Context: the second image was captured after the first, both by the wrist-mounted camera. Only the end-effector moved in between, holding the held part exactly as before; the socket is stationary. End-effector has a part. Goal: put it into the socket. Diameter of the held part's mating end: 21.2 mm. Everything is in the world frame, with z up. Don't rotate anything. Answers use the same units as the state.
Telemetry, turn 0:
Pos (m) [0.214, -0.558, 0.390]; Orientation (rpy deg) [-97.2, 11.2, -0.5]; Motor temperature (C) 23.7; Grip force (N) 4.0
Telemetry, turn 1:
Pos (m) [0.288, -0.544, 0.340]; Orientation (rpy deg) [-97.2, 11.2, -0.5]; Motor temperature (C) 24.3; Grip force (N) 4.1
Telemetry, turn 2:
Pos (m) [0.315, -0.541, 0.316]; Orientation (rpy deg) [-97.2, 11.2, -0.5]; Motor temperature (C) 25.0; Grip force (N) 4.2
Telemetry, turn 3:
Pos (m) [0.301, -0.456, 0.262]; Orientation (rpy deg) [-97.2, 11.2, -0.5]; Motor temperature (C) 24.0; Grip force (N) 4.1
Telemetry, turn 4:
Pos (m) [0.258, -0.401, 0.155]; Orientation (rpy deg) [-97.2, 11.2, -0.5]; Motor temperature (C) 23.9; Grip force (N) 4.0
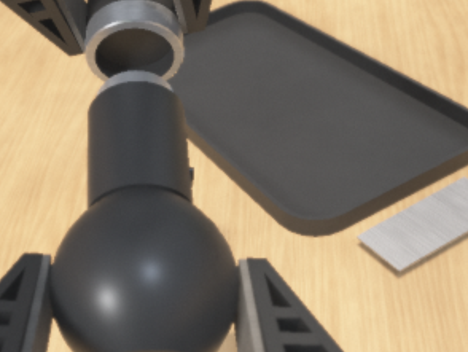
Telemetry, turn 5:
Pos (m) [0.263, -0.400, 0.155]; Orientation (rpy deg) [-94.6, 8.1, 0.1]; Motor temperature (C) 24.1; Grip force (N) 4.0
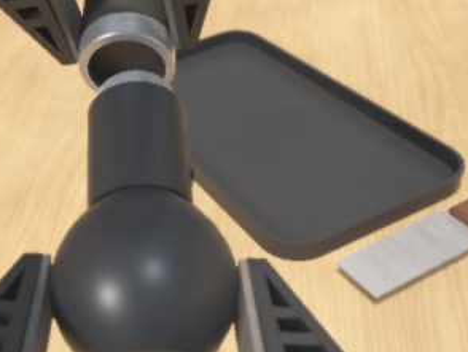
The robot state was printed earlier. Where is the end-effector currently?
[0.263, -0.400, 0.155]

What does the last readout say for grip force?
4.0 N

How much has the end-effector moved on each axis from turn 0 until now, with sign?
[0.049, 0.158, -0.235]

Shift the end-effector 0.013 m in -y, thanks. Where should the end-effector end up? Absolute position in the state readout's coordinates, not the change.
[0.263, -0.413, 0.155]
